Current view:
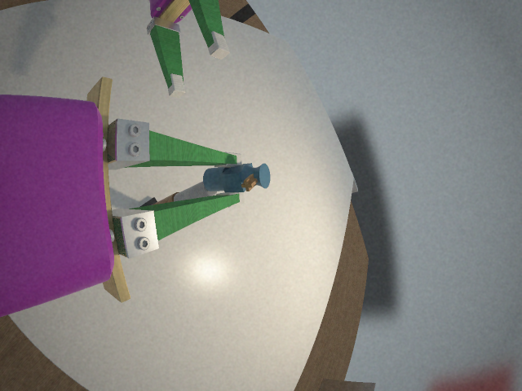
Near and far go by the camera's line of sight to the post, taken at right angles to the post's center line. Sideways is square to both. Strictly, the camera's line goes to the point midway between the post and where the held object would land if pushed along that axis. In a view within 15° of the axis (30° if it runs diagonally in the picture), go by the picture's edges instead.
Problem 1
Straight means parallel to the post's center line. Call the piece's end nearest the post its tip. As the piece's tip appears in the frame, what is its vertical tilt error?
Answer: Tip tilted up

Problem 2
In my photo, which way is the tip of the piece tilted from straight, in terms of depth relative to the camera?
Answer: Toward the camera

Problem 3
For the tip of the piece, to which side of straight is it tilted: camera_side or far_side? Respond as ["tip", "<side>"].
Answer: ["tip", "camera_side"]

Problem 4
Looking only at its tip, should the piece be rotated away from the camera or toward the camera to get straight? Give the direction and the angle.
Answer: Away from the camera, 6°

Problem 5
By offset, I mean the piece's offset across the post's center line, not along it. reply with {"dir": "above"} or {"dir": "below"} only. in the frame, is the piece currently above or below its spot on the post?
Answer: {"dir": "above"}
